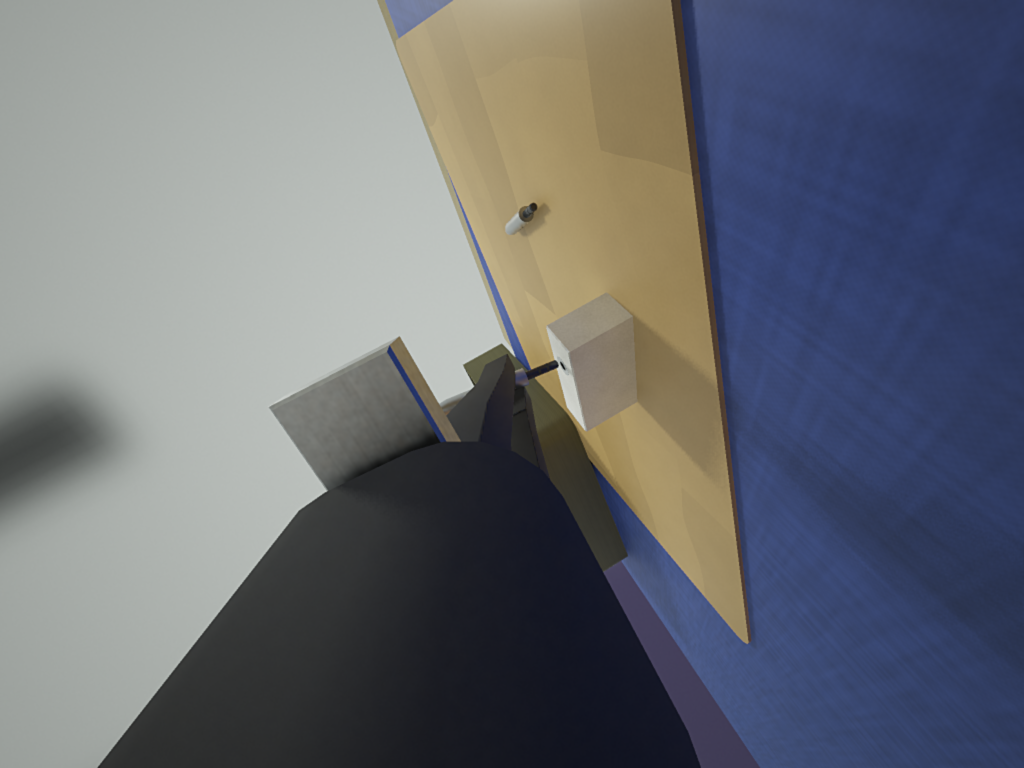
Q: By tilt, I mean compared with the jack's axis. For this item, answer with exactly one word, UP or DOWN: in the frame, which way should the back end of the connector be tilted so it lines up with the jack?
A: DOWN
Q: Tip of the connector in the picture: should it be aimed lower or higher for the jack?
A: higher
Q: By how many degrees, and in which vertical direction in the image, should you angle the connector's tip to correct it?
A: 7.1° up
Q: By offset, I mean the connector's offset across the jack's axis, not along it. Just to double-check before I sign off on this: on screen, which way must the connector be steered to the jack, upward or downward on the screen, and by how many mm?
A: Downward, 1.9 mm
